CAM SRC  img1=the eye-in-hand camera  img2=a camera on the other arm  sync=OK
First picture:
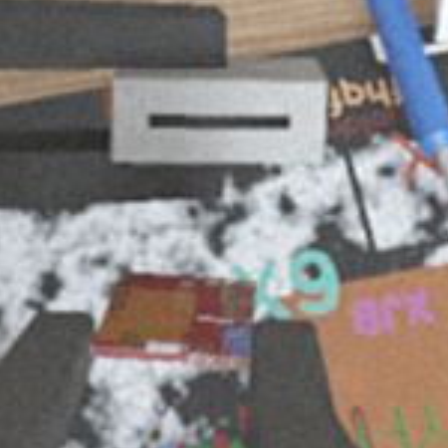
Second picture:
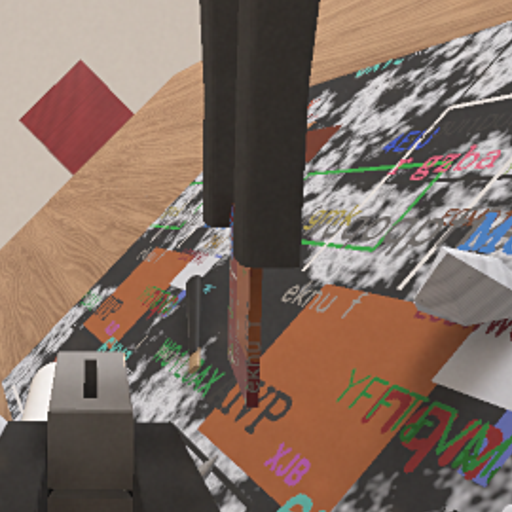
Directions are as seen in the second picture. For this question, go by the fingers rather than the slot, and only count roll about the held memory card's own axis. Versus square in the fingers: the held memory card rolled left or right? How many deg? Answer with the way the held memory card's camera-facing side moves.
Left, 3°
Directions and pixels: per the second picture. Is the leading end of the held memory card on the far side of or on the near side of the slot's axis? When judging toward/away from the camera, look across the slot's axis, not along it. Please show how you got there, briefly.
The second picture: leading end at [242, 381], slot at [90, 377]
The first picture: leading end at [188, 280], slot at [219, 122]
Let g be the gap along the axis, d the offset away from the second picture's camera, and s the offset to the right in the second picture
s ≈ 28.9 mm
In the second picture it looks -0.5 mm out along the axis: 0.95 g + 0.3 d - 0.03 s = -0.5
In the first picture it looks -7.3 mm across the axis (right is positive): 0.98 d - 0.18 s = -7.3
Solving: g = 1.1 mm, d = -2.1 mm
So: Near side
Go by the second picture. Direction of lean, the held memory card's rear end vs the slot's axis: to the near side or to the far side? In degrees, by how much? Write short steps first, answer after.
Leading end at [242, 381]
20 mm back along its center line: [244, 277]
If it were straight, that would be at [243, 275]
The difference has a component of 1.6 px to the near side
At about 1.08 px/mm, that's 1.6 / 1.08 = 1.5 mm
Its rear end leans asin(1.5 / 20) = 4° that way, so its leading end points to the far side
So: Near side, 4°
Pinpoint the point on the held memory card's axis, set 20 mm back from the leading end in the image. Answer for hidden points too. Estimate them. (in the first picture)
[178, 325]
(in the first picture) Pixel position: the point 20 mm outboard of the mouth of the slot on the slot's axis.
[221, 151]
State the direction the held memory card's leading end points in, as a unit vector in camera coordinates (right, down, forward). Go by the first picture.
[0.05, -0.25, 0.97]
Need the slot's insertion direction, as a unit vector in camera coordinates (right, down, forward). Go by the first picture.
[-0.03, -0.26, 0.97]
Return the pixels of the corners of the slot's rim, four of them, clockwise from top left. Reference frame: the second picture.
[84, 359], [97, 359], [97, 398], [83, 398]
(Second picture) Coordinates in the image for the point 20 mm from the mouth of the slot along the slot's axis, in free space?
[91, 275]
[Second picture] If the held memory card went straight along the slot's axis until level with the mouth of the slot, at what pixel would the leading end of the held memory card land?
[242, 386]
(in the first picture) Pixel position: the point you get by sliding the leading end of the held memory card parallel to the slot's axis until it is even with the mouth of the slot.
[188, 278]
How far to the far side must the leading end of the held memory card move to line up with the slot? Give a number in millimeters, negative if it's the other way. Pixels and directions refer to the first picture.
-28.5
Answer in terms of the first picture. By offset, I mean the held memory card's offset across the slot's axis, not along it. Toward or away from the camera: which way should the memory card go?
Toward the camera
